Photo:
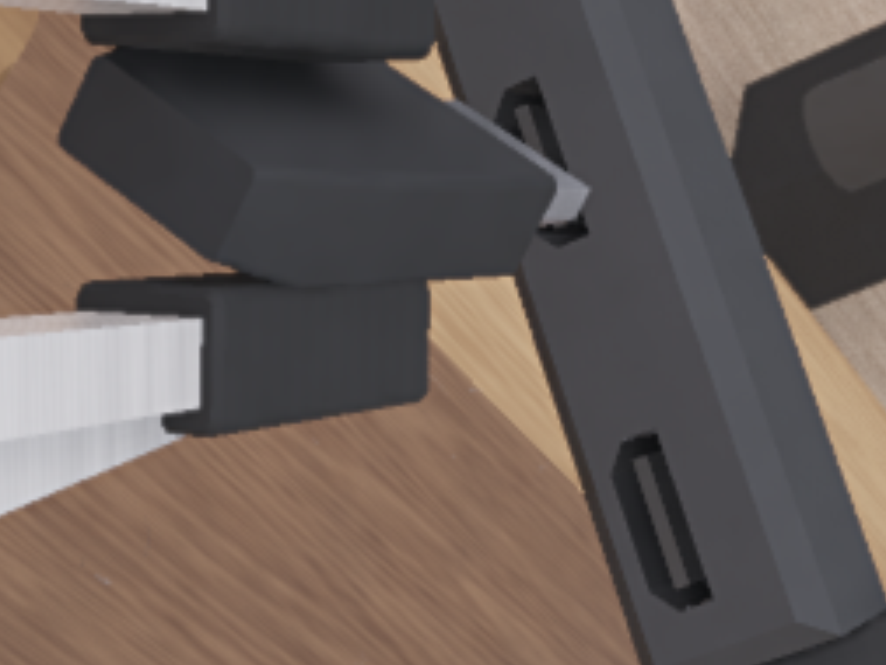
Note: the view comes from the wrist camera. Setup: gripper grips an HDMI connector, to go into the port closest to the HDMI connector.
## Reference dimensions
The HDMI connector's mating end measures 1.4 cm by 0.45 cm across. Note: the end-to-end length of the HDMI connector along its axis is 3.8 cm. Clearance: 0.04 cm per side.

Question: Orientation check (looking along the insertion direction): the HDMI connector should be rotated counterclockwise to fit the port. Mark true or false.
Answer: False
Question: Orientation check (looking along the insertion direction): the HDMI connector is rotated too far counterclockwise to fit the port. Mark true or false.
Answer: True
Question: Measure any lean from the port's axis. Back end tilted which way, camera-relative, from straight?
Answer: Away from the camera.
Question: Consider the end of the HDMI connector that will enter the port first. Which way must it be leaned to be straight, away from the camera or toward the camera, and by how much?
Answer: Away from the camera, 4°
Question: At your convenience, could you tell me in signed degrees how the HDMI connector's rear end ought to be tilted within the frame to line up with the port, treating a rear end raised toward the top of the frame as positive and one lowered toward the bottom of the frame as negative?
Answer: +3°
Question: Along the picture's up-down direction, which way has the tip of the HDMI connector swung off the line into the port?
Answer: Upward
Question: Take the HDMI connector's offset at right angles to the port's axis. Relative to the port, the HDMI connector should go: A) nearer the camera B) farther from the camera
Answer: B
